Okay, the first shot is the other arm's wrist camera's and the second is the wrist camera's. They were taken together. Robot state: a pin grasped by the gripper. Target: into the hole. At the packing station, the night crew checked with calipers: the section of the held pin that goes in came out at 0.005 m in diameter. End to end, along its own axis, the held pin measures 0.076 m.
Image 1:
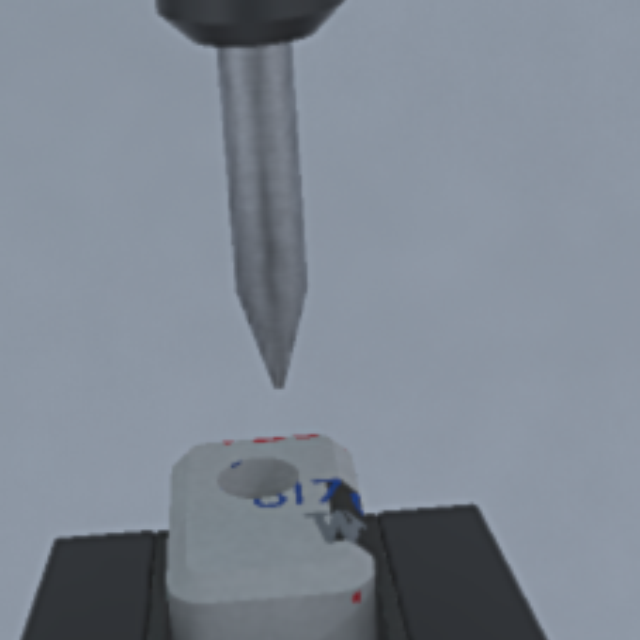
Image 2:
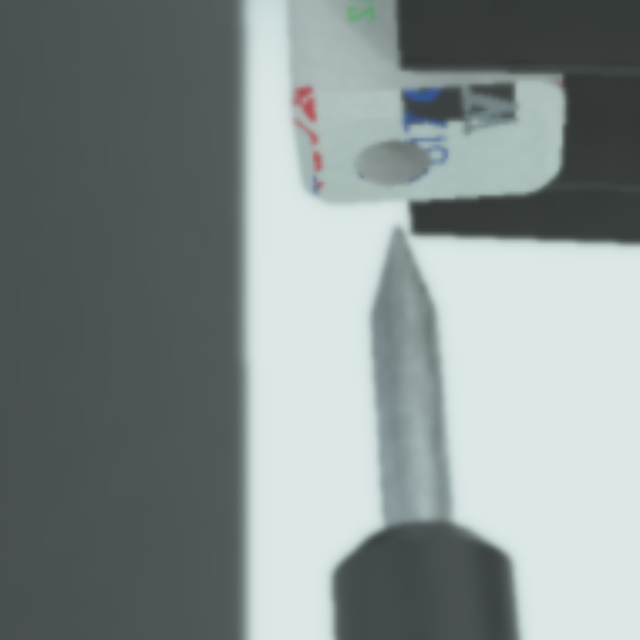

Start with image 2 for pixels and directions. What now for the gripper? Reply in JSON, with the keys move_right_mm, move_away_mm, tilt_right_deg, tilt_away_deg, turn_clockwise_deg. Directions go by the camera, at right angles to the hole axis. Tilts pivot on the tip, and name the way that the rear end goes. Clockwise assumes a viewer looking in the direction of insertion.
{"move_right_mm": 0.0, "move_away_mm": 1.9, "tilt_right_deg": 0, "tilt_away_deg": 0, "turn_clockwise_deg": 0}
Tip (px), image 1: [279, 387]
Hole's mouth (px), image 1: [258, 477]
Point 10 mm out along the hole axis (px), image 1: [248, 349]
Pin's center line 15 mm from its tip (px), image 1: [264, 184]
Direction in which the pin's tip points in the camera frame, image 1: [0.07, 0.96, 0.29]
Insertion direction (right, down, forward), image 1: [0.07, 0.96, 0.29]
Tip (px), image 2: [397, 226]
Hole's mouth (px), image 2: [392, 163]
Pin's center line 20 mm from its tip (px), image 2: [415, 473]
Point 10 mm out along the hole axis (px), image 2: [401, 276]
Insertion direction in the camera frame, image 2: [-0.08, -0.91, 0.41]
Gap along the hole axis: 6.9 mm
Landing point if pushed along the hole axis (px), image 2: [391, 148]
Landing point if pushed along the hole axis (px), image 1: [285, 475]
